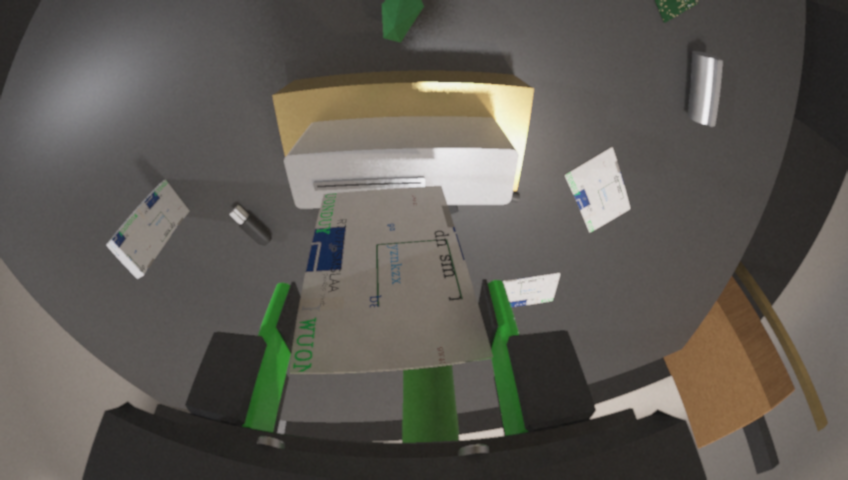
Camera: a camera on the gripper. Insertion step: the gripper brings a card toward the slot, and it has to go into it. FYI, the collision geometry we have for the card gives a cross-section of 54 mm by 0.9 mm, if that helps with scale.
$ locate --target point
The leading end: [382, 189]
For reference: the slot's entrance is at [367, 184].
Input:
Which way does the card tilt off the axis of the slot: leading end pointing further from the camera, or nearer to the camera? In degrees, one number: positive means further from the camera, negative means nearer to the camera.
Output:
1

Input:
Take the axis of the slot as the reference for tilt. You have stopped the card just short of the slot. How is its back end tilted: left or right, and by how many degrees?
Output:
Right, 5°

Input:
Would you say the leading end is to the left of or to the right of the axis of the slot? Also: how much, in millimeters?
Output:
Right, 7 mm

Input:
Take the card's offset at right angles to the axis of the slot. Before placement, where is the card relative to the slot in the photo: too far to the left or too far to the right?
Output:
It's too far to the right.

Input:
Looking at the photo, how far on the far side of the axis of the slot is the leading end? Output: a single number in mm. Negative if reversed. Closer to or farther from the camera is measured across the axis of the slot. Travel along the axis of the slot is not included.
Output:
-9

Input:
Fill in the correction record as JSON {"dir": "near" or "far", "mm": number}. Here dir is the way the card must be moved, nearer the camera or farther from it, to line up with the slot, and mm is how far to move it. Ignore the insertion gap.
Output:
{"dir": "far", "mm": 9}
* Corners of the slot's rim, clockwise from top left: [318, 185], [419, 181], [419, 184], [319, 187]
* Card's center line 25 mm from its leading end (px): [383, 223]
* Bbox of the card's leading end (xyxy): [326, 185, 438, 195]
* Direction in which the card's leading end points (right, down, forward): [-0.12, -0.65, 0.75]
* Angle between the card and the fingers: 6°
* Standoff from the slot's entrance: 16 mm
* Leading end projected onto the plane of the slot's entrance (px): [384, 172]
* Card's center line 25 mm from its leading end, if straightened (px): [377, 223]
